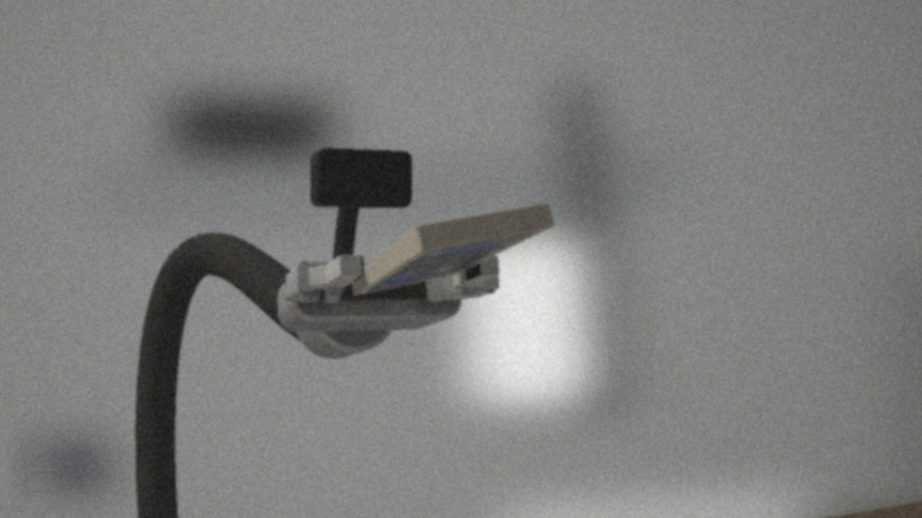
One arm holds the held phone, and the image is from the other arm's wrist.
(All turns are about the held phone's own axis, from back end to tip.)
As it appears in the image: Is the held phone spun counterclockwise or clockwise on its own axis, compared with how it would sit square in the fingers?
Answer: Counterclockwise
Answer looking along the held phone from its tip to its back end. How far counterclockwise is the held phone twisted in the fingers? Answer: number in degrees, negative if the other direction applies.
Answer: 11
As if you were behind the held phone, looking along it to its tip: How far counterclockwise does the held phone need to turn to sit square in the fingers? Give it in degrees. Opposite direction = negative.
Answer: 11
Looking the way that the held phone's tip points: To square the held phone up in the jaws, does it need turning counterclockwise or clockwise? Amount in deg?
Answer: Counterclockwise, 11°
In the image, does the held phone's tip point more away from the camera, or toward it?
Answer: Toward
